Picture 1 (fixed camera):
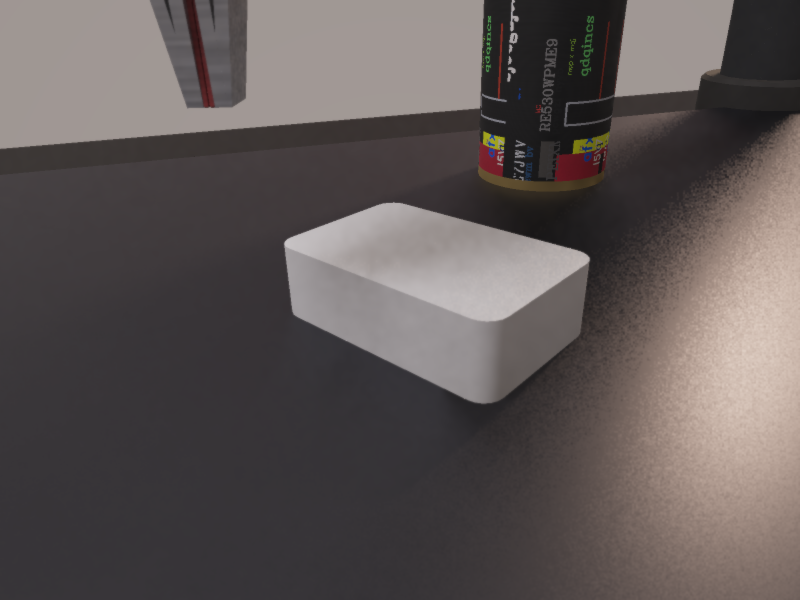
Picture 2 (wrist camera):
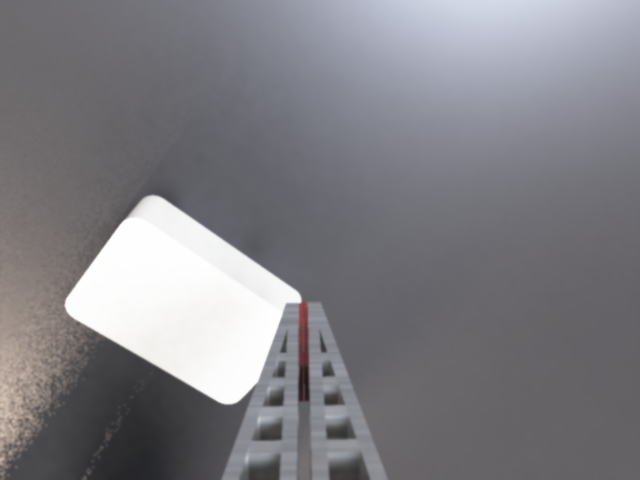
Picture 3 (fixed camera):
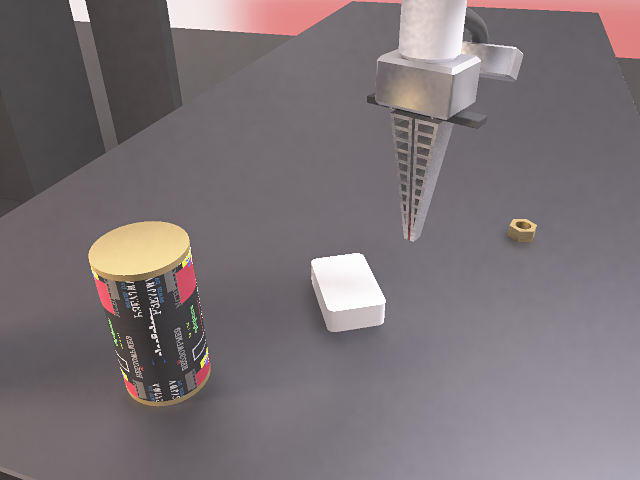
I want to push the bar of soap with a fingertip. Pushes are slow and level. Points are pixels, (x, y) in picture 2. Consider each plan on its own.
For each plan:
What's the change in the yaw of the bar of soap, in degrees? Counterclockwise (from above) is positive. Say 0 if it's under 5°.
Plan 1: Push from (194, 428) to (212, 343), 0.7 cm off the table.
19
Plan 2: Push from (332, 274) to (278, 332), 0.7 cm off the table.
-22
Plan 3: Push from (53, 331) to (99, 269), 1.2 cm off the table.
-21
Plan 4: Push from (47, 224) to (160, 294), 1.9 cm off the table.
0
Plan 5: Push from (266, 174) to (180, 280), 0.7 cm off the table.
25
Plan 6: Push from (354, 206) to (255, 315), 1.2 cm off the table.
-21
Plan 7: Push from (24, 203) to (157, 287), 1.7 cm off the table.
0
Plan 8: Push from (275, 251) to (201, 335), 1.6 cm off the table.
-35
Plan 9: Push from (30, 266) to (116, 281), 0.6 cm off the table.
0
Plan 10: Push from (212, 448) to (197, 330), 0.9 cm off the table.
18
